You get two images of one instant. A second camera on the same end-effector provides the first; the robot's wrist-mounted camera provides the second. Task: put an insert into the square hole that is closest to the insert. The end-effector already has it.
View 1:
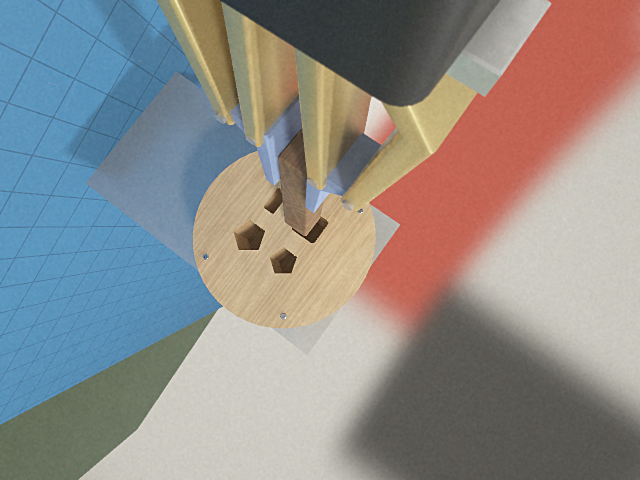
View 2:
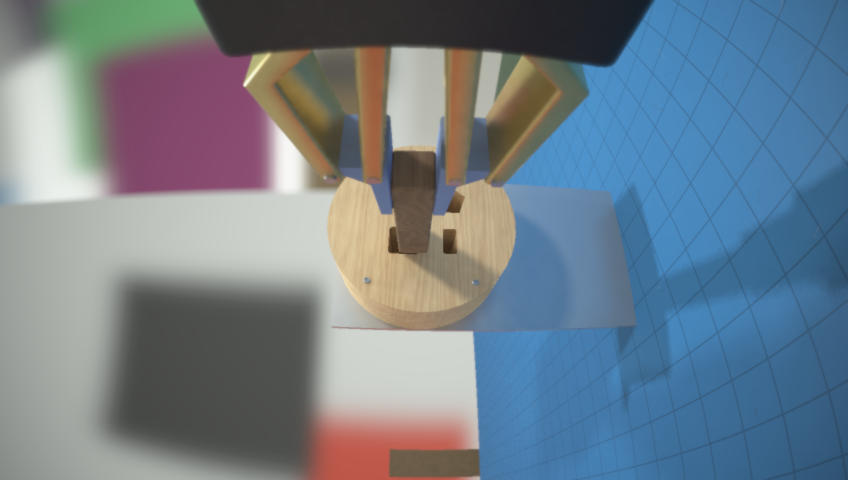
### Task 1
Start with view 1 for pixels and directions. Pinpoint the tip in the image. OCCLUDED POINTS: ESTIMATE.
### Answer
(302, 219)
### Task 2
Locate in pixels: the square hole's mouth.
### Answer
(309, 225)
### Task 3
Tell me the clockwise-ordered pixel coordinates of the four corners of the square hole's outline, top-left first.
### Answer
(307, 206), (329, 221), (312, 244), (290, 228)
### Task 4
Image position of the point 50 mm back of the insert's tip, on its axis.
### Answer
(304, 191)
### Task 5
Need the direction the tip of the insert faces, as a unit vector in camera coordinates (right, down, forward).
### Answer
[-0.04, 0.26, 0.96]
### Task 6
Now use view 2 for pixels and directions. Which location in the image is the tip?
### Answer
(413, 239)
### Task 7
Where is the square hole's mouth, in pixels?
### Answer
(403, 240)
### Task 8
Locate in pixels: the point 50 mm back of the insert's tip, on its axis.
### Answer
(413, 209)
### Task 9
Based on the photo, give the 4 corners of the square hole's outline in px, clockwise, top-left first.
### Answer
(389, 226), (418, 227), (418, 253), (388, 253)
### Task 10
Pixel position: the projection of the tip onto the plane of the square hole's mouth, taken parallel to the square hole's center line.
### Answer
(413, 240)
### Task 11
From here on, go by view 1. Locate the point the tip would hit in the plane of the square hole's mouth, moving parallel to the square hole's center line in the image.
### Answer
(302, 219)
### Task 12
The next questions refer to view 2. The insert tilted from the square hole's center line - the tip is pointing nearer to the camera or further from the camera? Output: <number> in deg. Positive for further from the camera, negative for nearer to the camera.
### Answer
9
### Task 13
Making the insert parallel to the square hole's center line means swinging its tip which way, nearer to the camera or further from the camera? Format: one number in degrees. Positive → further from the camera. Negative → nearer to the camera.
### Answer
-9
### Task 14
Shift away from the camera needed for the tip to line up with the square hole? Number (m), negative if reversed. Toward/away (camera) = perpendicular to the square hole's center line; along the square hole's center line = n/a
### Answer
0.0002
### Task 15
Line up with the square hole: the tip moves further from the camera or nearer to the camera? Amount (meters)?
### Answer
Further, 0.0002 m
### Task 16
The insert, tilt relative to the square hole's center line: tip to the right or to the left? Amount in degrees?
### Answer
Right, 1°
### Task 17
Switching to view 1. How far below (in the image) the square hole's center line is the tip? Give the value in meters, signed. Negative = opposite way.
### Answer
-0.0037
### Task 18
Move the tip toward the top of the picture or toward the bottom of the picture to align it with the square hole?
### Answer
Down
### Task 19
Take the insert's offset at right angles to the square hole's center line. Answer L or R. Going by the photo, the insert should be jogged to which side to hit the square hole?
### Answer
R
